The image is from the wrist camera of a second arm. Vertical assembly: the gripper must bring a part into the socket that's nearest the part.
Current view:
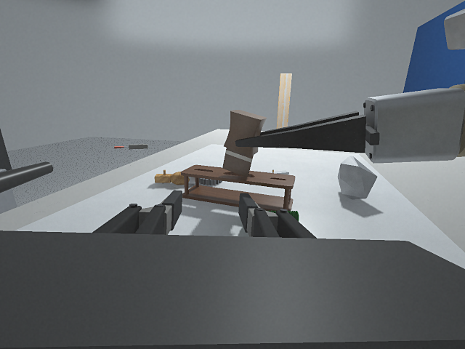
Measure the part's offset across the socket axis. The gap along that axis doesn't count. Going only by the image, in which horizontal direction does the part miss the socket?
Leftward
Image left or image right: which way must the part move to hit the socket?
Image right
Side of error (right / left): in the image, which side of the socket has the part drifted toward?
Left
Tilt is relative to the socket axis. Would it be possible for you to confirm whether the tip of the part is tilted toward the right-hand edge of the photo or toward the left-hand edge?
It is tilted toward the left-hand edge.
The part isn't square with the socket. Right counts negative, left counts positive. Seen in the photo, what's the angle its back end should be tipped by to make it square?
11°
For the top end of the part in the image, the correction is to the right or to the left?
left
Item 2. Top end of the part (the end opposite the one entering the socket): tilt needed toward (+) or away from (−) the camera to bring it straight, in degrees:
-7°
